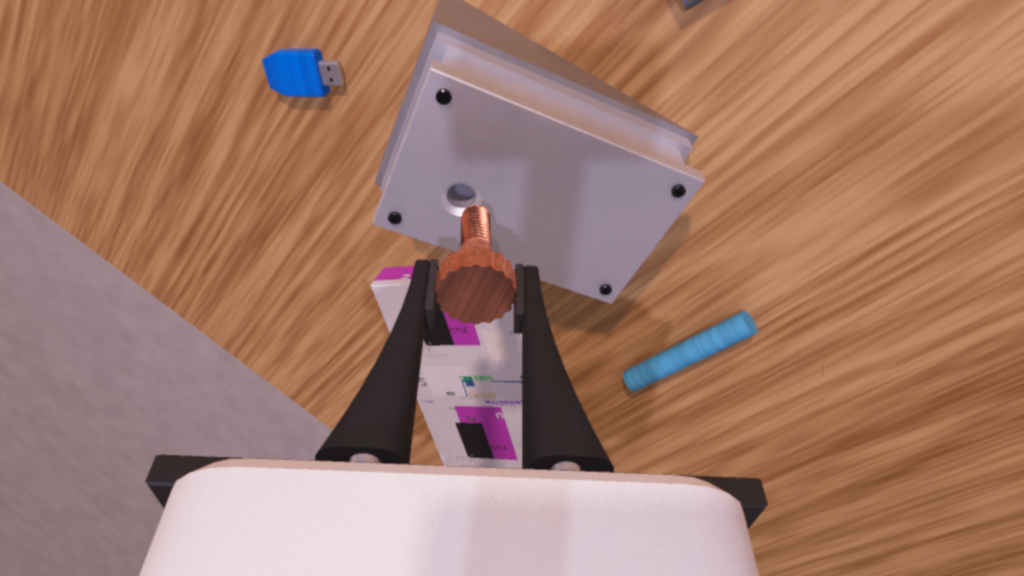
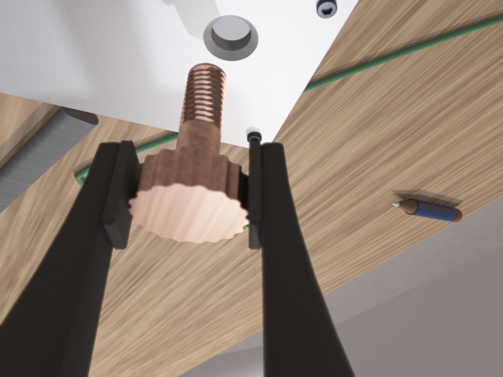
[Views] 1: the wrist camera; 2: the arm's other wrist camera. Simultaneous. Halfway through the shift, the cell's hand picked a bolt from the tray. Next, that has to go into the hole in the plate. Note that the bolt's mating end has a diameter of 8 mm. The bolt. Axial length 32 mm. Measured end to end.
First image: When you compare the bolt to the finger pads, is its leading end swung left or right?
left
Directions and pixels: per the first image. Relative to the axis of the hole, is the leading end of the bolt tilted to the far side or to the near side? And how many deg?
far side, 1 degree
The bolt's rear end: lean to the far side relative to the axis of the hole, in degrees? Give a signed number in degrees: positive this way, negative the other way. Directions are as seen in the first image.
-1
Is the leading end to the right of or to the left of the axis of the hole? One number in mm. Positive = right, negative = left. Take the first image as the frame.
4.4
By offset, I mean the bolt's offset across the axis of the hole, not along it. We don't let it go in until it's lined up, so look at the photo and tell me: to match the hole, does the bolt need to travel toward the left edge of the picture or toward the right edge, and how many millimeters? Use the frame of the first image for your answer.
Toward the left edge, 4.4 mm
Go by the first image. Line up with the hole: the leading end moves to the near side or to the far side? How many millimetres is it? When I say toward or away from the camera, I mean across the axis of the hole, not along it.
far side, 1.7 mm
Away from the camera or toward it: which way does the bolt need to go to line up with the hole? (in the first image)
away
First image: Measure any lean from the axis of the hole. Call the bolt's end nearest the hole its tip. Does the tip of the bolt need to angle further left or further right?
Further right
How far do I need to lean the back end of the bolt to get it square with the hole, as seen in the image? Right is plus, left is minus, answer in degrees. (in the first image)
-2°
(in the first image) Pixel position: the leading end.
(475, 216)
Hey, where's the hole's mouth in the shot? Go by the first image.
(461, 199)
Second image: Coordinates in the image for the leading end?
(207, 76)
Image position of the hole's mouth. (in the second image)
(230, 39)
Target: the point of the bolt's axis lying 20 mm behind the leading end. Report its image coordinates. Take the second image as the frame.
(196, 157)
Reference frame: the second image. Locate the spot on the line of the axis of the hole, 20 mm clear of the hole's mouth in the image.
(228, 109)
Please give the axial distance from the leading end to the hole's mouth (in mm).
9.6 mm
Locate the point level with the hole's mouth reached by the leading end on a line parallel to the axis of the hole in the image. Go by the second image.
(210, 45)
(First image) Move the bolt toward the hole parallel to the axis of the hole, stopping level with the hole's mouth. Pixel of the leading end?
(476, 195)
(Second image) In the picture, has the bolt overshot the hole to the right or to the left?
It has overshot to the left.
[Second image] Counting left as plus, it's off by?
4.3 mm
